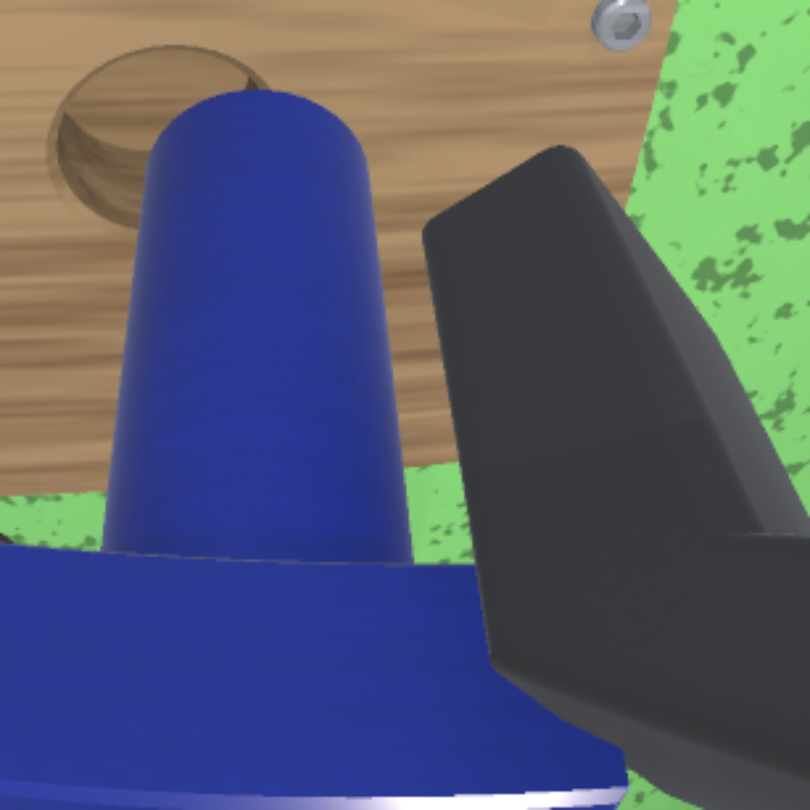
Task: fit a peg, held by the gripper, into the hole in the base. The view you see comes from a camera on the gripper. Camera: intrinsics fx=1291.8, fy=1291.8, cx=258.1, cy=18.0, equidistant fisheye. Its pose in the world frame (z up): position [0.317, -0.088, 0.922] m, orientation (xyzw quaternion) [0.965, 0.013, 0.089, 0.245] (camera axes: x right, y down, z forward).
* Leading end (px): [257, 184]
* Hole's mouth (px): [167, 150]
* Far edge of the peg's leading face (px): [274, 269]
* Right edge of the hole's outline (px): [275, 125]
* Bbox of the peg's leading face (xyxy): [145, 89, 369, 270]
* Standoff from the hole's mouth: 0.52 cm
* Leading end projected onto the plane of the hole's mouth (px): [247, 149]
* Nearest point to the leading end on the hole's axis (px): [174, 187]
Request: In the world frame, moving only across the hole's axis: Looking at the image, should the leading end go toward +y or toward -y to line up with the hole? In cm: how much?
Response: 0.01 cm +y
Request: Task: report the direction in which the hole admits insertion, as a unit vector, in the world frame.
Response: [0.00, 0.00, -1.00]
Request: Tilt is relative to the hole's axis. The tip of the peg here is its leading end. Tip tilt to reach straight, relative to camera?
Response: 2° toward the camera.
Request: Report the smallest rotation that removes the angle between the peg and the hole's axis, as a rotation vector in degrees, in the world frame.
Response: [0, 9, 0]
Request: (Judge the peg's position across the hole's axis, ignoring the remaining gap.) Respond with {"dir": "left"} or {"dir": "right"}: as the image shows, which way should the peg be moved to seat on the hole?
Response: {"dir": "left"}
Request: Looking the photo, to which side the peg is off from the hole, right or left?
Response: Right
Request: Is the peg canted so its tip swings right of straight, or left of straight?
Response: Right
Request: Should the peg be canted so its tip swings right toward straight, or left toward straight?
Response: Left
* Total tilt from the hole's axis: 10°
